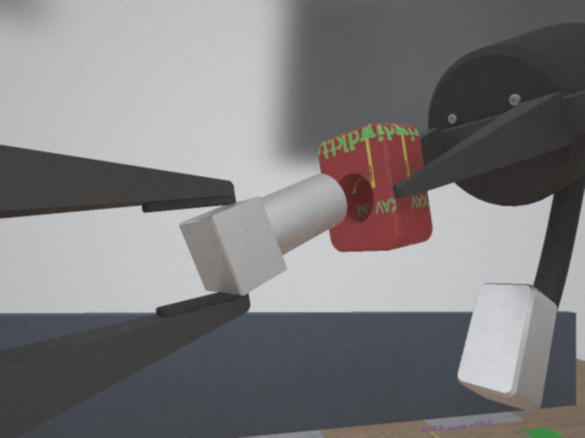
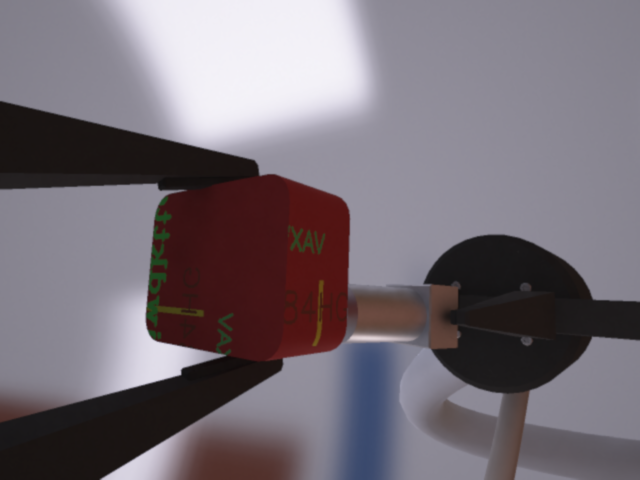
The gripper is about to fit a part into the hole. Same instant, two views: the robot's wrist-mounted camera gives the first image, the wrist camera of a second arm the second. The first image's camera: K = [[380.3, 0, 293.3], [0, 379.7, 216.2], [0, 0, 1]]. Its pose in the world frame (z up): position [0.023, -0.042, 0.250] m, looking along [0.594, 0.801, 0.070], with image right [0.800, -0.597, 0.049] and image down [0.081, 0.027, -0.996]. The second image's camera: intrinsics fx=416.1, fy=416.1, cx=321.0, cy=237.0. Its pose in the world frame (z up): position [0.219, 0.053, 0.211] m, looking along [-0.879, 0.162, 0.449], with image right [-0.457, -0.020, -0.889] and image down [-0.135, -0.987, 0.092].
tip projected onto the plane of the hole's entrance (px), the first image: (375, 193)
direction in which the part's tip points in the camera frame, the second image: [-0.80, -0.12, -0.59]
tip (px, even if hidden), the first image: (329, 197)
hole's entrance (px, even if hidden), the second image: (283, 270)
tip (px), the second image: (332, 312)
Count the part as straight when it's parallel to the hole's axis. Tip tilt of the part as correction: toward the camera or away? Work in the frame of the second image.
As correction, the tip should be tilted 15° toward the camera.
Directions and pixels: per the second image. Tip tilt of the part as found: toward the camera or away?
As found, the tip is tilted 15° away from the camera.
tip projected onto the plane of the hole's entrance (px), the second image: (279, 314)
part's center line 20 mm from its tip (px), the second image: (380, 313)
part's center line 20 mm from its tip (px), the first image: (285, 219)
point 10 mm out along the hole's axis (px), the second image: (308, 272)
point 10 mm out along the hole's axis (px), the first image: (335, 200)
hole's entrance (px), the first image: (353, 198)
